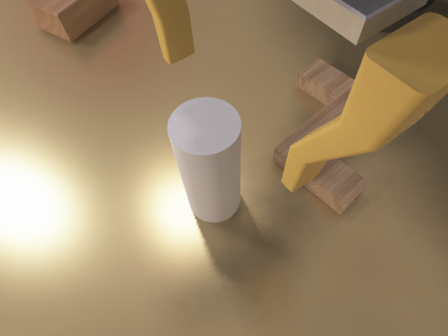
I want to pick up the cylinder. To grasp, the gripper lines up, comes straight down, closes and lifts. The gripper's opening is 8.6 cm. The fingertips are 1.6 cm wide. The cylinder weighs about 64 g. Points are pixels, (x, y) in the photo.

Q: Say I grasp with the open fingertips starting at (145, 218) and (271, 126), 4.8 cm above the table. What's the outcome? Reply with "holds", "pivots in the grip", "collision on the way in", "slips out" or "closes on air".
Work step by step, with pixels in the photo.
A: Way in: clear.
The fingers overlap it by 2.8 cm from their tips.
Width at the pads: 3.4 cm
Once gripped, the pads press on it head-on.
Weight: about 64 g
Center of mass: (210, 168), 0.7 cm horizontally from the middle of where it's gripped
The pads can hold that.
Answer: holds
